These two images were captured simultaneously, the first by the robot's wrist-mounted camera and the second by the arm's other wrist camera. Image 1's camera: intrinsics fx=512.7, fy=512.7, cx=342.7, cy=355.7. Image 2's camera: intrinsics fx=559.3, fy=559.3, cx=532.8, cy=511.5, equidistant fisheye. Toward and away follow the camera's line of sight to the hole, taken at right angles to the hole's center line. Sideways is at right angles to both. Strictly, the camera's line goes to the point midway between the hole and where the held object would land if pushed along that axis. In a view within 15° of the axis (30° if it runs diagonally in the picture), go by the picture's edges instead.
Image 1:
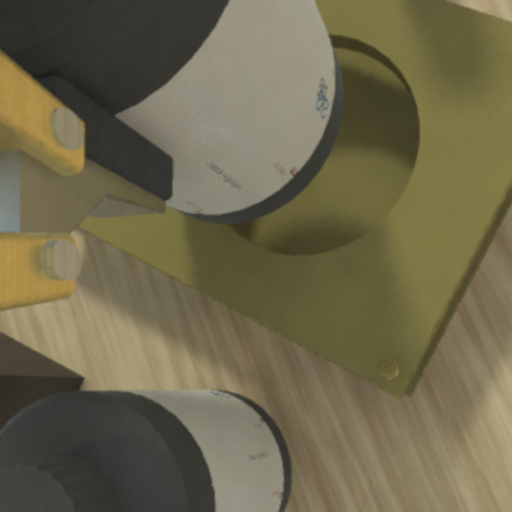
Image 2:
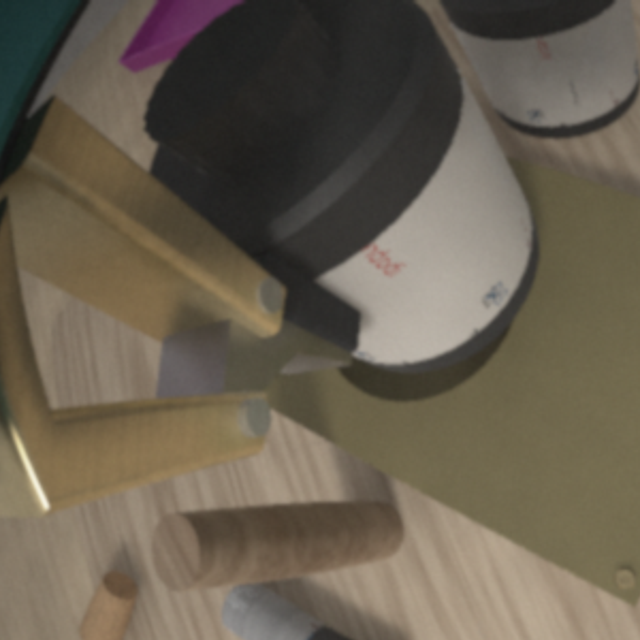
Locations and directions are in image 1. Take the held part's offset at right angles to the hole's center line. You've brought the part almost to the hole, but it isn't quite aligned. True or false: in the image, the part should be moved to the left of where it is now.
False
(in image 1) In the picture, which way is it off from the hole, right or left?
left
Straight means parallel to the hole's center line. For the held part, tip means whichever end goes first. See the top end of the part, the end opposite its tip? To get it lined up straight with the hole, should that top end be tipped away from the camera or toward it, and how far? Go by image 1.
Away from the camera, 2 degrees.
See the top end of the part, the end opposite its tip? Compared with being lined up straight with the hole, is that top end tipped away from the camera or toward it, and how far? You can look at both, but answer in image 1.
Toward the camera, 2 degrees.
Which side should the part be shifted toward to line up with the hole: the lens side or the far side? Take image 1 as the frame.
the lens side
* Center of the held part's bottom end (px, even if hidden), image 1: (235, 113)
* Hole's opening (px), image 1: (306, 144)
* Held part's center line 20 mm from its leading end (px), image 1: (194, 67)
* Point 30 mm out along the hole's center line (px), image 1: (263, 79)
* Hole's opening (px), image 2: (414, 294)
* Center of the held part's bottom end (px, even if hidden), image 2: (430, 267)
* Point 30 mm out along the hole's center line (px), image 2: (360, 253)
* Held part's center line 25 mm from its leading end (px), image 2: (383, 219)
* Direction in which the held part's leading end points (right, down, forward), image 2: [0.23, 0.02, 0.97]
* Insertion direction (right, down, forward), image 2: [0.23, -0.02, 0.97]
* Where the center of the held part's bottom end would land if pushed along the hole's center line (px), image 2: (455, 291)
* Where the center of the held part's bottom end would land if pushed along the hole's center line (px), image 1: (263, 146)
